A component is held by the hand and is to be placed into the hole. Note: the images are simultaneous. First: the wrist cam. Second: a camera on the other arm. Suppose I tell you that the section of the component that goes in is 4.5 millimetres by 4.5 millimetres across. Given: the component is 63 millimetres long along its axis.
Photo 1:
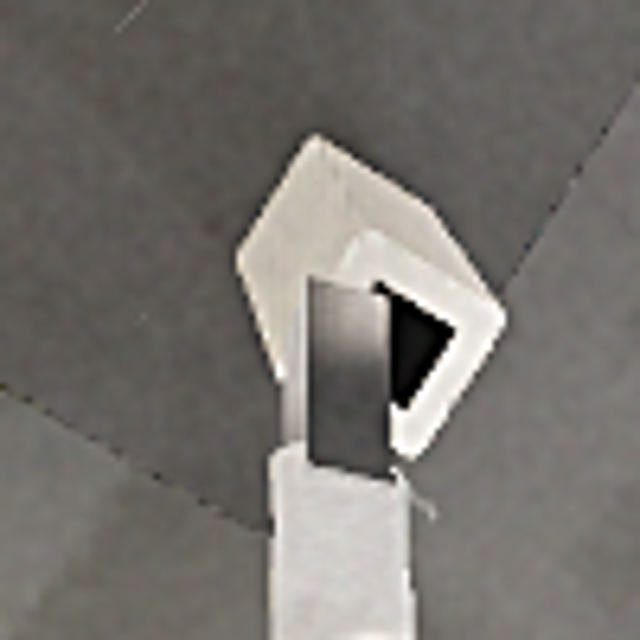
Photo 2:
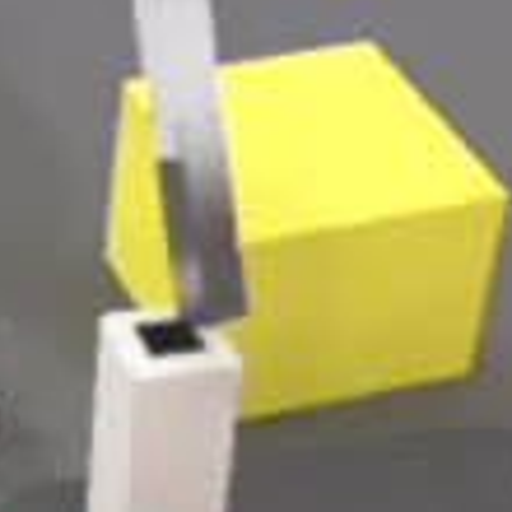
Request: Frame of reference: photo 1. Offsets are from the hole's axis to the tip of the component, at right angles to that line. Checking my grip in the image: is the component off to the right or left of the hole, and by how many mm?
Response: Left, 3 mm

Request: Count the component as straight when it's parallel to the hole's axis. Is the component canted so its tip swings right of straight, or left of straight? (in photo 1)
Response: Right

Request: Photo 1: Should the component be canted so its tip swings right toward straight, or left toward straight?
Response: Left

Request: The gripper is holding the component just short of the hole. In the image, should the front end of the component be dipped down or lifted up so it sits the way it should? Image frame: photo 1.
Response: down

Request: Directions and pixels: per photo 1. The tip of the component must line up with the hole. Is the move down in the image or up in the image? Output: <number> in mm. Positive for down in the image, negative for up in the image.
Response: 2

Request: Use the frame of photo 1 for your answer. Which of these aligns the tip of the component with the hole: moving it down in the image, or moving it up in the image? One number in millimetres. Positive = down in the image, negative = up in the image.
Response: 2
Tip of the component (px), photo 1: x=334, y=318
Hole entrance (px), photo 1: x=391, y=346
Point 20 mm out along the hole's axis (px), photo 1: x=439, y=441
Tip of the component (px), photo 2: x=212, y=317
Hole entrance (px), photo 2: x=169, y=337
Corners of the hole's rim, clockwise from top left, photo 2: x=132, y=324, x=187, y=317, x=208, y=350, x=151, y=357
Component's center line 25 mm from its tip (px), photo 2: x=176, y=41
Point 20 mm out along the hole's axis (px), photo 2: x=186, y=139
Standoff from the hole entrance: 1 mm
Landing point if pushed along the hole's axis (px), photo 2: x=211, y=330
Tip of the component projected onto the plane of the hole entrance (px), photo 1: x=331, y=312

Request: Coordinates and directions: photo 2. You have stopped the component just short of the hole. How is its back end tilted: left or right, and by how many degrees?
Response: Left, 11.9°

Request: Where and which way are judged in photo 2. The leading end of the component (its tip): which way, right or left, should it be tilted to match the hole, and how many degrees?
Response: Left, 11.9°
